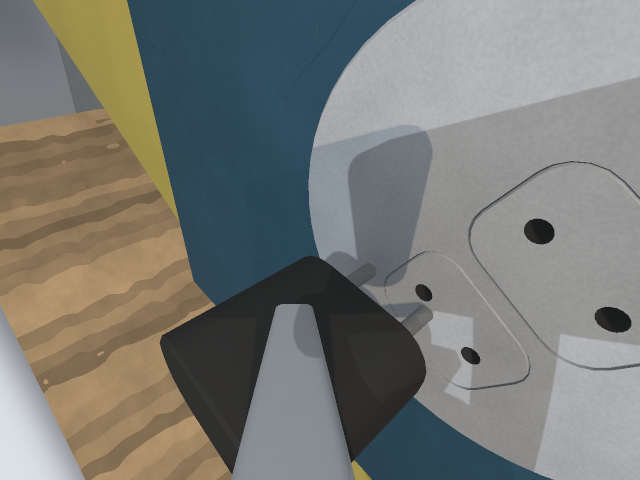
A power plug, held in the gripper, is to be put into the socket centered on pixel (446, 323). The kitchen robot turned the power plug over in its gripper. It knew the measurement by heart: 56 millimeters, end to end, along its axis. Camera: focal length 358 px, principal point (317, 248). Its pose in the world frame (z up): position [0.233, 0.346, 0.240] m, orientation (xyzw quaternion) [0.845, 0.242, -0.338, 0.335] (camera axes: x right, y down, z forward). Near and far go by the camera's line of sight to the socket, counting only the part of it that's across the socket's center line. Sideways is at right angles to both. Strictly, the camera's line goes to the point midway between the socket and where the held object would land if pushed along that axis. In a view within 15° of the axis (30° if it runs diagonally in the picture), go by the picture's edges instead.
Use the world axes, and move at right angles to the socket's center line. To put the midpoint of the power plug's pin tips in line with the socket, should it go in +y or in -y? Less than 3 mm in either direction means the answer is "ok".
ok
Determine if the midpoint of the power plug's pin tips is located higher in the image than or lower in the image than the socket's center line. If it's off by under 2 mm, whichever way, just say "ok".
higher
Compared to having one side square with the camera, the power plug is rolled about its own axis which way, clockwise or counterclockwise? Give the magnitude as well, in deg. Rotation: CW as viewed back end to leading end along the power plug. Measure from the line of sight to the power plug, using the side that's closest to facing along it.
21° counterclockwise
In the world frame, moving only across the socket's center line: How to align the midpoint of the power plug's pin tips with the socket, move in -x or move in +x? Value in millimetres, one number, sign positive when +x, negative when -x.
14.8
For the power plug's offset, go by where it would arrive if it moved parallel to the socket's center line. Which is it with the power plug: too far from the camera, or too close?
Too far from the camera, 3.2 mm.
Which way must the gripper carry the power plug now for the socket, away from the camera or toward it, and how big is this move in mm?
Toward the camera, 3.2 mm.
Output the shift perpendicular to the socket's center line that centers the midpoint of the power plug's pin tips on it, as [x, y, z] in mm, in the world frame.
[14.8, 1.1, 0.0]
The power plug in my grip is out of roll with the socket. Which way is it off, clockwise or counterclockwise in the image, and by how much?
Counterclockwise, by 25°.
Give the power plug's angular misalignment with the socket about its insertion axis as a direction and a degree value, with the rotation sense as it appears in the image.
anticlockwise 25 deg
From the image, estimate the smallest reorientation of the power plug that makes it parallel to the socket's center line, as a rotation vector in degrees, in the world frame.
[0, 0, 0]
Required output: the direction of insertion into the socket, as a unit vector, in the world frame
[0.00, 0.00, -1.00]
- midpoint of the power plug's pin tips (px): (397, 289)
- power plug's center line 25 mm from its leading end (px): (332, 339)
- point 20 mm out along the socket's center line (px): (398, 370)
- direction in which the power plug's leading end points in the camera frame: [0.73, -0.40, 0.55]
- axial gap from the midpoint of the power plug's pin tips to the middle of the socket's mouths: 1.7 mm
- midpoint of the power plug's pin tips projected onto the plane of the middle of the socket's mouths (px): (401, 286)
